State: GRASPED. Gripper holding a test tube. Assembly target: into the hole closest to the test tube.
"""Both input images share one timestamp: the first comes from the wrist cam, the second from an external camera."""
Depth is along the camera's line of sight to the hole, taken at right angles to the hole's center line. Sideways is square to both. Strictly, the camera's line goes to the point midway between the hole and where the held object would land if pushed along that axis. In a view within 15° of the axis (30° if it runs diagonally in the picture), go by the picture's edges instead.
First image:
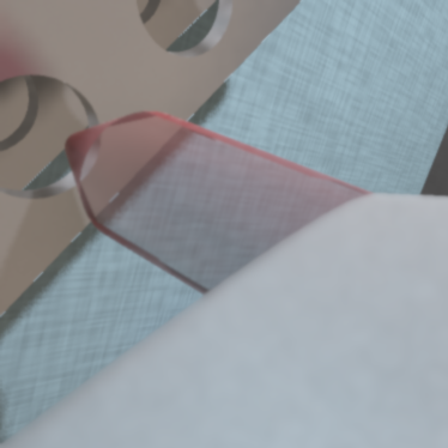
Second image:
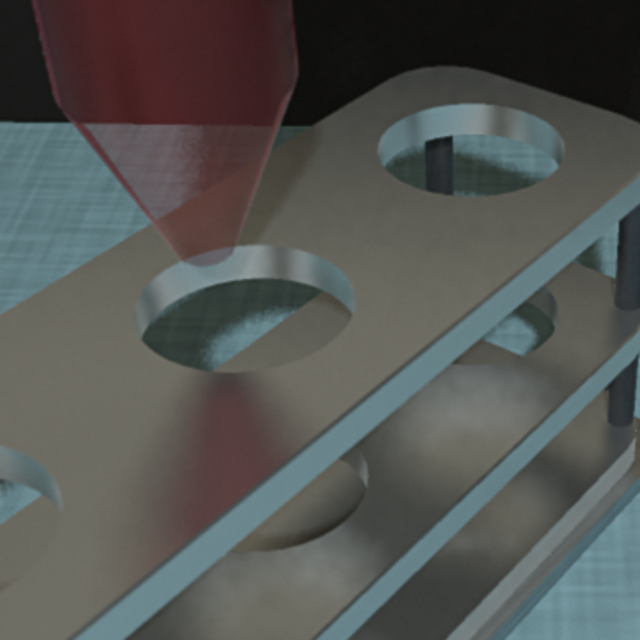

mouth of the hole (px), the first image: [39, 139]
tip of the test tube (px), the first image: [80, 147]
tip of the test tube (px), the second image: [206, 250]

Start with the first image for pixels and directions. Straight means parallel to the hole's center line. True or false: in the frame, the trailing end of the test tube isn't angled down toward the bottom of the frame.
True

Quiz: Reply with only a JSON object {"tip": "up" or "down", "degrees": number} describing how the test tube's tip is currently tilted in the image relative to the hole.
{"tip": "down", "degrees": 3.2}
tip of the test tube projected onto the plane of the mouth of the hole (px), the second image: [215, 315]
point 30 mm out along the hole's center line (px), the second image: [219, 102]
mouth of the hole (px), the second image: [245, 305]
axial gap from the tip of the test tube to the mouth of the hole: 10.2 mm
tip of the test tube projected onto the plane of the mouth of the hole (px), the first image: [57, 132]

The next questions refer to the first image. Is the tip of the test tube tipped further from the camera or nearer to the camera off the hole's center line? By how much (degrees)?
1.3 degrees further

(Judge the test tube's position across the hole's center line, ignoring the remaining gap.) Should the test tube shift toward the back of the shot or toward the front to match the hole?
Toward the front
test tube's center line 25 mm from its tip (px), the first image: [147, 179]
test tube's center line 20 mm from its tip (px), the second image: [183, 114]

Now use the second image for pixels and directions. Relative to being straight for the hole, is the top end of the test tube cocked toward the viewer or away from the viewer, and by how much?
Toward the viewer, 3.3°

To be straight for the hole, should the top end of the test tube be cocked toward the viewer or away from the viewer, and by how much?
Away from the viewer, 3.3°

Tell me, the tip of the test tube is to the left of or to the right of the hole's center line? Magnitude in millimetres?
4.1 mm left
